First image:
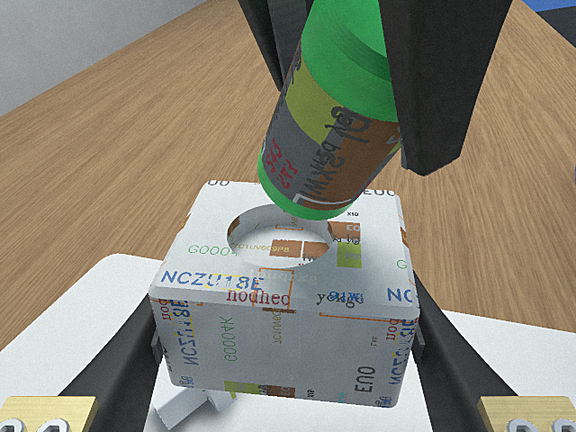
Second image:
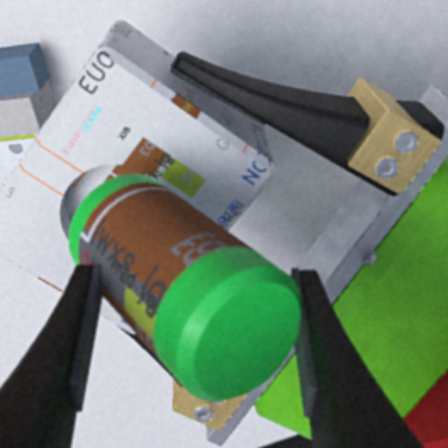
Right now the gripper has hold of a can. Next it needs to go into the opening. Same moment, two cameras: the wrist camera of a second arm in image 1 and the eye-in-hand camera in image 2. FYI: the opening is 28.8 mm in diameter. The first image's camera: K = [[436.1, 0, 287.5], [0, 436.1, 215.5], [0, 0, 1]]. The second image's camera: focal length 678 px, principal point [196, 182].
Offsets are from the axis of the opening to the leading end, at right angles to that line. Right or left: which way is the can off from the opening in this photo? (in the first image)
It's off to the right.

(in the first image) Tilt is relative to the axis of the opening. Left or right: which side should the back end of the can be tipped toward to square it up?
Left

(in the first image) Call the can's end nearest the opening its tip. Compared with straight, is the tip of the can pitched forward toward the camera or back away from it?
The tip is pitched back away from the camera.

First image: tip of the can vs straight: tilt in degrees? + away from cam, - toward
+28.6°

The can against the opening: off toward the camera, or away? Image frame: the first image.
away

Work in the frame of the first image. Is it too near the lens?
No

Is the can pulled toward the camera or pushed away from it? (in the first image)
pushed
